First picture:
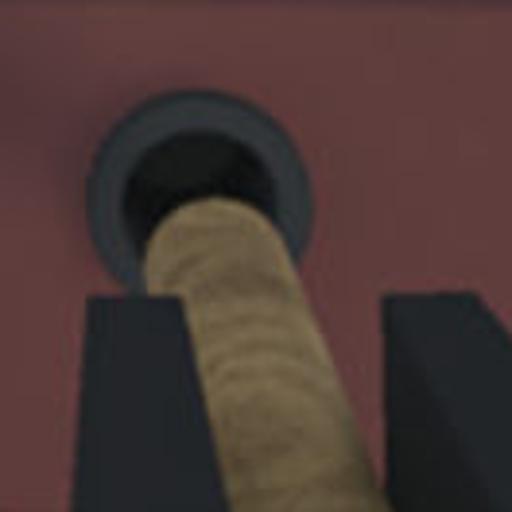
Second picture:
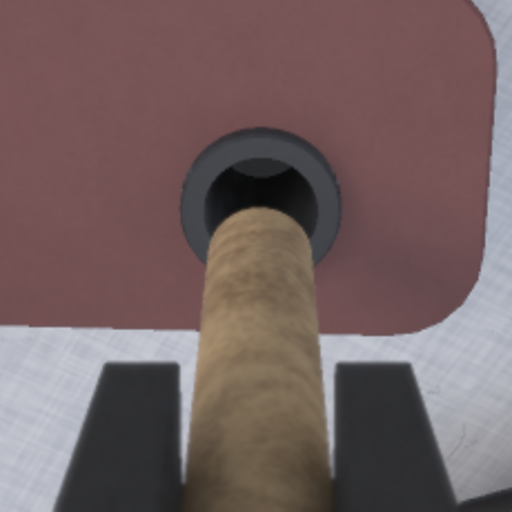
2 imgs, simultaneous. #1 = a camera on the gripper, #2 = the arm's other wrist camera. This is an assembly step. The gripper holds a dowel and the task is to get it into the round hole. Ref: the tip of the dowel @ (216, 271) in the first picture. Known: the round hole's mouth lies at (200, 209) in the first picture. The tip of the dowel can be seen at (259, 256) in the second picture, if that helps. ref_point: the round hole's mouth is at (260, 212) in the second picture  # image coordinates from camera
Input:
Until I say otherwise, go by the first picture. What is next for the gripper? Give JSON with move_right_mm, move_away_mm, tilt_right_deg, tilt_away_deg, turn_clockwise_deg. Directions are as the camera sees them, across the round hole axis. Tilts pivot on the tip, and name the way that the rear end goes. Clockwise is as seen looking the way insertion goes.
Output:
{"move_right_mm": 0.1, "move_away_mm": -0.7, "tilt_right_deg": 0, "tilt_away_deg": 0, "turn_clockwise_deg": 0}
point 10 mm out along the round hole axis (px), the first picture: (211, 247)
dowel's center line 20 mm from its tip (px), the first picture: (245, 371)
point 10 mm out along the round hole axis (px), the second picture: (260, 247)
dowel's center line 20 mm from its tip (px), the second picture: (259, 352)
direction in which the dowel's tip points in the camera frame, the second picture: [0.00, -0.20, 0.98]
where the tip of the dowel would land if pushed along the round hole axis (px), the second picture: (260, 206)
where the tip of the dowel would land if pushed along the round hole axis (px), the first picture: (201, 216)
